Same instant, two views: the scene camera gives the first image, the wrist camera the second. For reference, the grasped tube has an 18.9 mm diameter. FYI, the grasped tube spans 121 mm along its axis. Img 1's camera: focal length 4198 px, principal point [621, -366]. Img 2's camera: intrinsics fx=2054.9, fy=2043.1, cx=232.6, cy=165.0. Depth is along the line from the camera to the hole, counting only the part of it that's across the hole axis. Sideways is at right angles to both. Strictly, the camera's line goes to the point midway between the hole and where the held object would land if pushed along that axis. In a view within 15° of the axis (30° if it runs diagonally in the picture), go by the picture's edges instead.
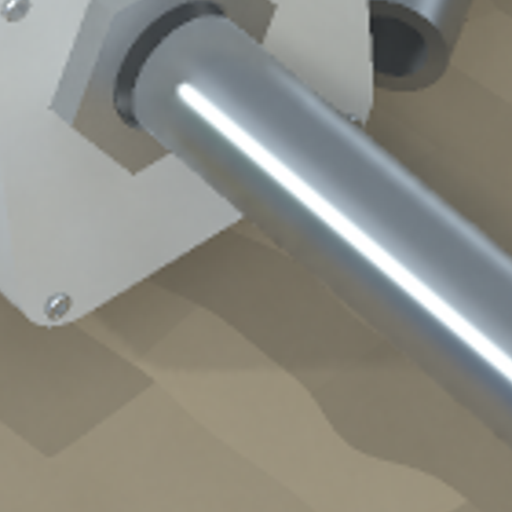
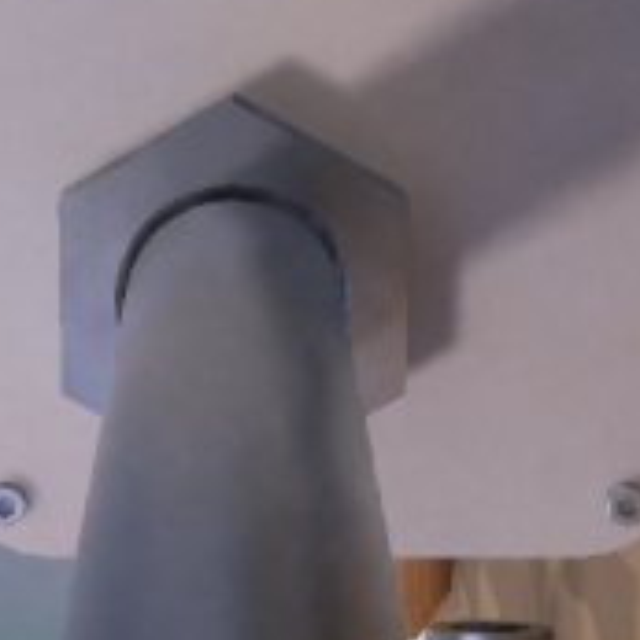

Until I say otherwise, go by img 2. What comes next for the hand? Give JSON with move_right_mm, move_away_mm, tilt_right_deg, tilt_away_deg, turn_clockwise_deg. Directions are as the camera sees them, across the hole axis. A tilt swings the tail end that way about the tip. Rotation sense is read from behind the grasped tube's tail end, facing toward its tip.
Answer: {"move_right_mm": 0.0, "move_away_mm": 0.2, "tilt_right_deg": 0, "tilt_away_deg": 0, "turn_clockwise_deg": 0}
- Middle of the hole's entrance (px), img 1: [175, 65]
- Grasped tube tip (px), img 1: [188, 74]
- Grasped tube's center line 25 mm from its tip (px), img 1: [300, 170]
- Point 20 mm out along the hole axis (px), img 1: [264, 141]
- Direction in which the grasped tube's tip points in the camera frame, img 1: [-0.66, -0.45, 0.59]
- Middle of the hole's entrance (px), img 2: [233, 299]
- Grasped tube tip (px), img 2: [233, 305]
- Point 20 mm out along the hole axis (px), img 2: [233, 368]
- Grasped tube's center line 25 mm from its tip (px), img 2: [233, 397]
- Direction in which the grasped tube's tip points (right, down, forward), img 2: [0.00, -0.21, 0.98]
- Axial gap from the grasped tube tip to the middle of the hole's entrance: 2.6 mm
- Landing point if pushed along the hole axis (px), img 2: [233, 297]
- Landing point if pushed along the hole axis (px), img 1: [176, 65]
